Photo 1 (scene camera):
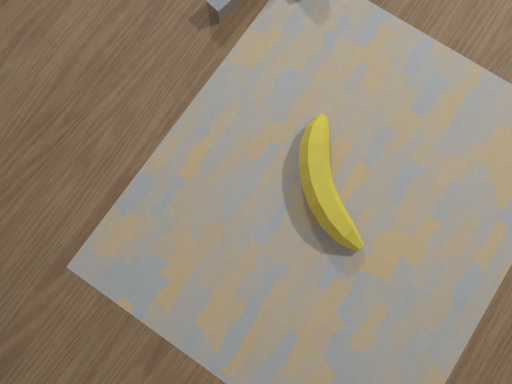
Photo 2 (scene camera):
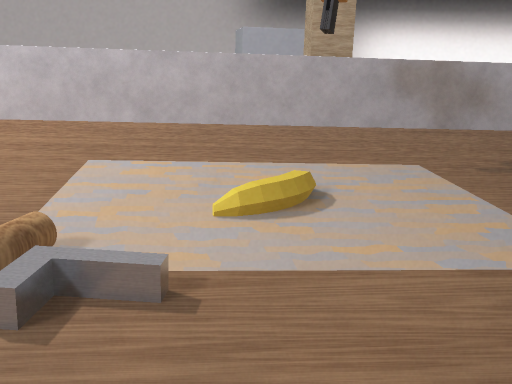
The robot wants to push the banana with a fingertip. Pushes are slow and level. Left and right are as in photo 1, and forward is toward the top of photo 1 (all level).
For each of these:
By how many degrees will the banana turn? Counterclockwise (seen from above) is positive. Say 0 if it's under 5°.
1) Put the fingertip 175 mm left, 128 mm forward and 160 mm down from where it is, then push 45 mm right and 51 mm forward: 12
